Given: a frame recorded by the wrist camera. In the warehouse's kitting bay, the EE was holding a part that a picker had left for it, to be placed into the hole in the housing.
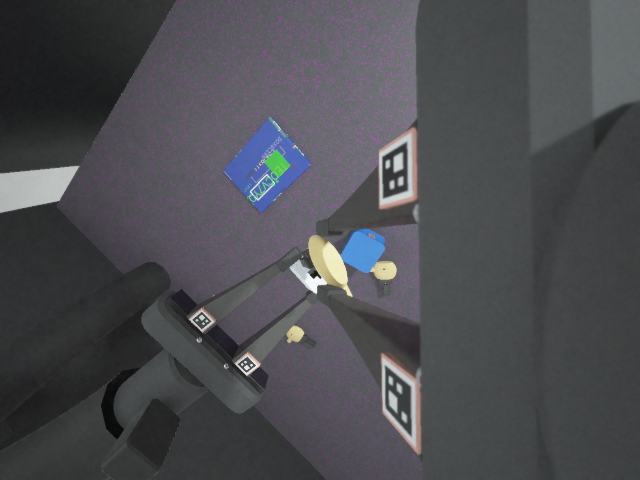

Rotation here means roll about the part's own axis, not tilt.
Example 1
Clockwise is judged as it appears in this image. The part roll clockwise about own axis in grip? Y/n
no
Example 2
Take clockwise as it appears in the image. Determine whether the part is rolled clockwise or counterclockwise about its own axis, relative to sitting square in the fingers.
counterclockwise
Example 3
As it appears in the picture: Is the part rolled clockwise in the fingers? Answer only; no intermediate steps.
no
